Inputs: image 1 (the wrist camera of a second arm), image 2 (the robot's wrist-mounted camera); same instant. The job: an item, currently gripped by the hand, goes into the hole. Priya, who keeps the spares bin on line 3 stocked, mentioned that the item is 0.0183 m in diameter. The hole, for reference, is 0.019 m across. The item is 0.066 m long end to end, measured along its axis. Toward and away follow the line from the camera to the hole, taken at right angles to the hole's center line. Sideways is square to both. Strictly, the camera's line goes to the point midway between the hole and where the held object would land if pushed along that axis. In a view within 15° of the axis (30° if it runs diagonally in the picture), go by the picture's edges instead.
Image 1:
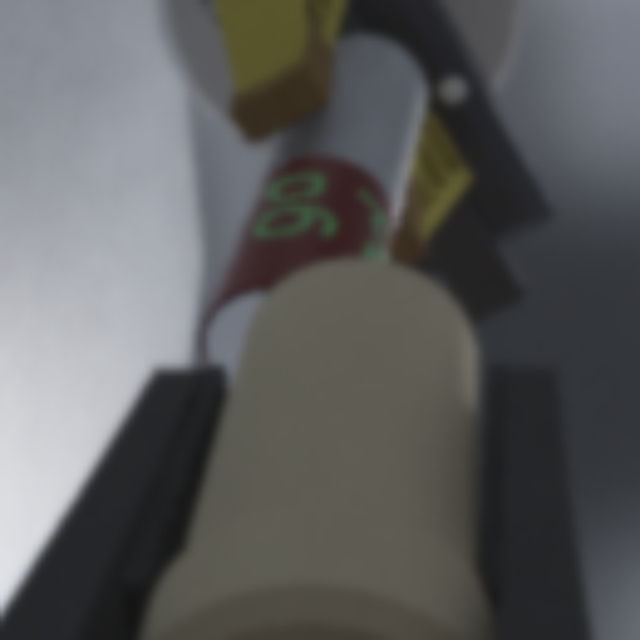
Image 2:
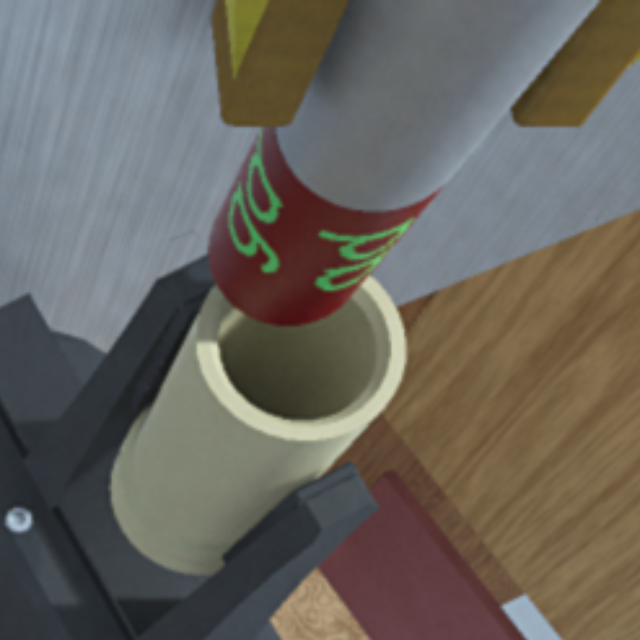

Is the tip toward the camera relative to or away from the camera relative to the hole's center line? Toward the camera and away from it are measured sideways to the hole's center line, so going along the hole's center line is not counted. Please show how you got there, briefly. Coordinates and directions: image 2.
Image 2: tip at [286, 251], hole at [300, 342]
Image 1: tip at [280, 352], hole at [359, 359]
Let g be the gap along the axis, d the offset away from image 2's camera, and s the offset to the right in image 2
s ≈ -7.1 mm
In image 2 it looks 7.5 mm out along the axis: 0.53 g + 0.85 d + 0.04 s = 7.5
In image 1 it looks -0.2 mm out along the axis: 0.55 g - 0.78 d - 0.29 s = -0.2
Solving: g = 4.7 mm, d = 6.2 mm
=> away
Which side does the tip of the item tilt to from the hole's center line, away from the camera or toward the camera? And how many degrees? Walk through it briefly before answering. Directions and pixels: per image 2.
Tip at [286, 251]
30 mm back along its center line: [379, 108]
If it were straight, that would be at [388, 74]
The difference has a component of 32.8 px toward the camera
At about 9.61 px/mm, that's 32.8 / 9.61 = 3.4 mm
Its rear end leans asin(3.4 / 30) = 7° that way, so its tip points away from the camera
=> away, 7°
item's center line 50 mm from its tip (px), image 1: [350, 135]
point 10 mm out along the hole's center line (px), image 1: [366, 310]
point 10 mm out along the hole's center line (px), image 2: [330, 299]
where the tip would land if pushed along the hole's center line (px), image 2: [273, 273]
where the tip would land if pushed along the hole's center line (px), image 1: [274, 376]
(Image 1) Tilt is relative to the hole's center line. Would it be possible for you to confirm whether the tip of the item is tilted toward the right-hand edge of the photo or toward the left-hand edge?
It is tilted toward the left-hand edge.
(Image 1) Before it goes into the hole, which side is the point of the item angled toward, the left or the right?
It's angled toward the left.
